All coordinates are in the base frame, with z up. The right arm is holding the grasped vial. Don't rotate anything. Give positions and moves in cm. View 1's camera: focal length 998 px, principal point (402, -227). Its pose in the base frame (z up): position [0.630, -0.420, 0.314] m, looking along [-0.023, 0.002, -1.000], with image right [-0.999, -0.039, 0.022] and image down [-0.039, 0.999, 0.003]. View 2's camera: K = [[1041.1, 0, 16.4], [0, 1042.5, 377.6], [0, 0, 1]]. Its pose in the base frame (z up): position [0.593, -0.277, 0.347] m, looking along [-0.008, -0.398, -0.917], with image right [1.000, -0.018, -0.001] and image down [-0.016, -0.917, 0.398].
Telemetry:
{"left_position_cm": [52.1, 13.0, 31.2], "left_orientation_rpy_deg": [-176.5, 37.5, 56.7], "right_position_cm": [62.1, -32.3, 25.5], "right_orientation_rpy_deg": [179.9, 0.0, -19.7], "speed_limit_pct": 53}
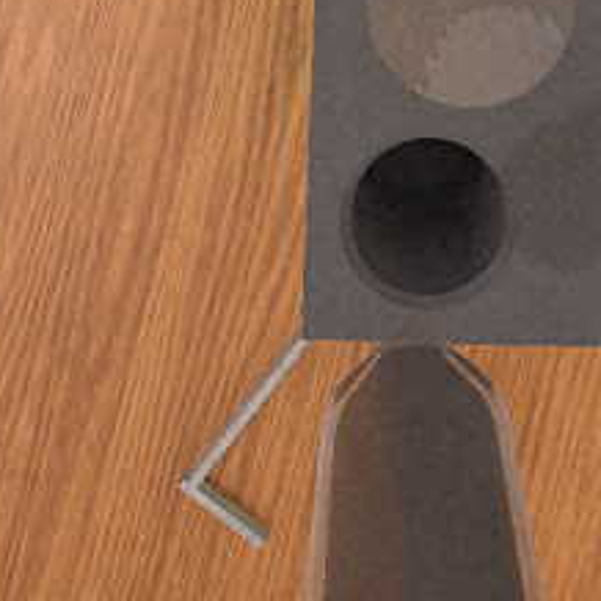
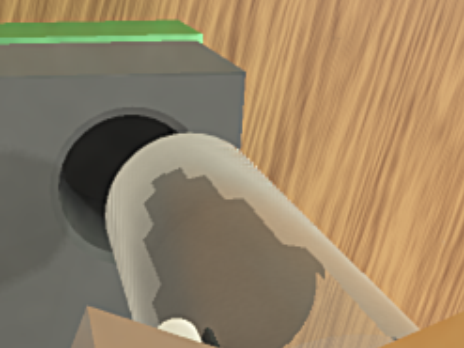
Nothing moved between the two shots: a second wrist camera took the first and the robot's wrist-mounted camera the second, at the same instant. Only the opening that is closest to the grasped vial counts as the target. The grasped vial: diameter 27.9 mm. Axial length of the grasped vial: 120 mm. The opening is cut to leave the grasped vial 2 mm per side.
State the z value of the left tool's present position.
31.2 cm
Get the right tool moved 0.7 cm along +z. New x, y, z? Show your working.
Now at [62.1, -32.3, 25.5]
Move by [0.0, 0.0, 0.7]
x: 62.1 + 0.0 = 62.1
y: -32.3 + 0.0 = -32.3
z: 25.5 + 0.7 = 26.2
Answer: [62.1, -32.3, 26.2]
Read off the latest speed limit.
53%
